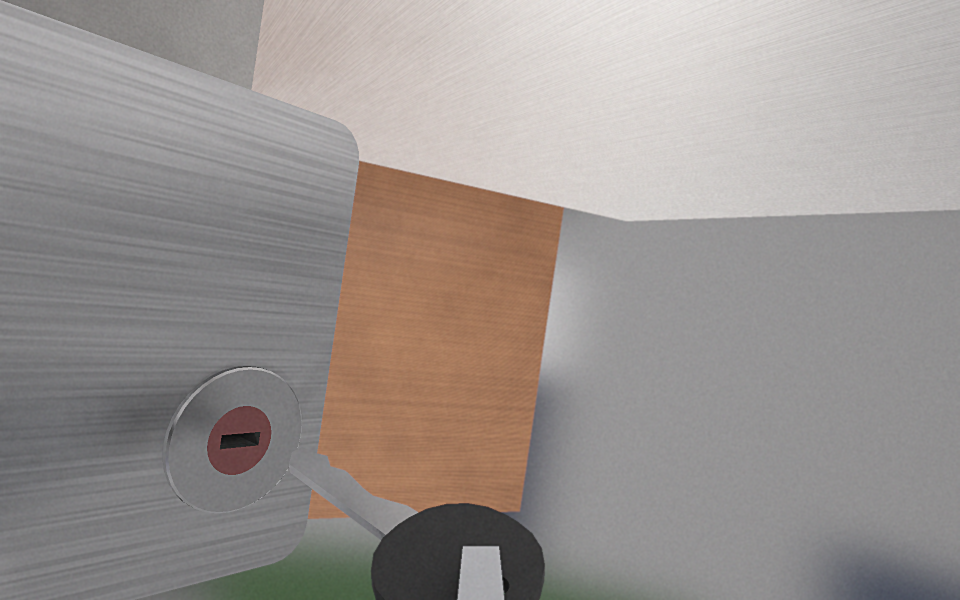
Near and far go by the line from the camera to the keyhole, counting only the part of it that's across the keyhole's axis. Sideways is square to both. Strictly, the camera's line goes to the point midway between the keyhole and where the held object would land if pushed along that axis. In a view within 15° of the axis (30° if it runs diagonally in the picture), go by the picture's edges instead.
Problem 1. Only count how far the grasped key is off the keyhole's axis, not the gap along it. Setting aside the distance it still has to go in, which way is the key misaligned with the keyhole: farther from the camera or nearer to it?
Farther
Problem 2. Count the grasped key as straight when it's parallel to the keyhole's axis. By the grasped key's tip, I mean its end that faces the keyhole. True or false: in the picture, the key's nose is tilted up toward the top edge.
True
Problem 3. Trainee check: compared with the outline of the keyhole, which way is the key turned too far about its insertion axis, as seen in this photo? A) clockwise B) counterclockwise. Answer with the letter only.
B
